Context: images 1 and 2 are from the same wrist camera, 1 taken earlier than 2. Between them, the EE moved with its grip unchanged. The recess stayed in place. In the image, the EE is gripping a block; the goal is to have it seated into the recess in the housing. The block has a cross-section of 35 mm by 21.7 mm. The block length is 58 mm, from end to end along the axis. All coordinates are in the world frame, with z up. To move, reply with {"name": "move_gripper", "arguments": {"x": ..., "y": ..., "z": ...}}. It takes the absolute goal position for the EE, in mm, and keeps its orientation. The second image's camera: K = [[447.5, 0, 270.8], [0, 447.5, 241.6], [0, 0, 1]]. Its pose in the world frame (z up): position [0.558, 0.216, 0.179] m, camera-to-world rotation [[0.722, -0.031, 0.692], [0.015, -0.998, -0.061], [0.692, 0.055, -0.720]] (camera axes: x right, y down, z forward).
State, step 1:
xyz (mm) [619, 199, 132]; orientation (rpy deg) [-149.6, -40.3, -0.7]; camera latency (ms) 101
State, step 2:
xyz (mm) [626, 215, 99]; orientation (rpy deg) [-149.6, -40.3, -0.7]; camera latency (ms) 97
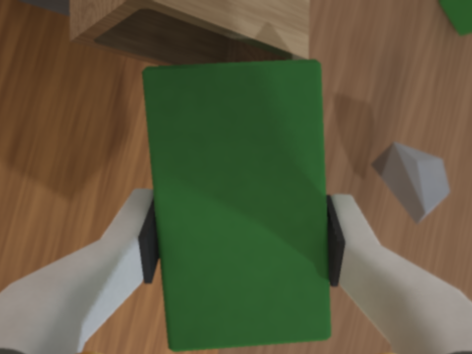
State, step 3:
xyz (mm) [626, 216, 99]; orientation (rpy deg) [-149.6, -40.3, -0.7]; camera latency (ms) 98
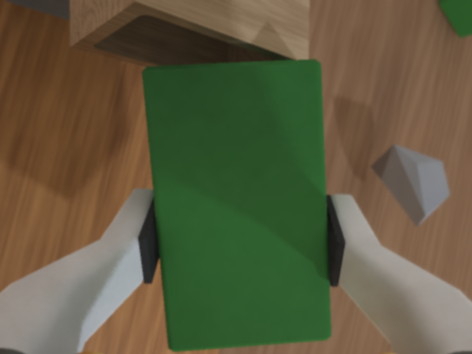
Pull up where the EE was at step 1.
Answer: [619, 199, 132]

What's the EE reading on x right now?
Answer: 626

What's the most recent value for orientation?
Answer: [-149.6, -40.3, -0.7]
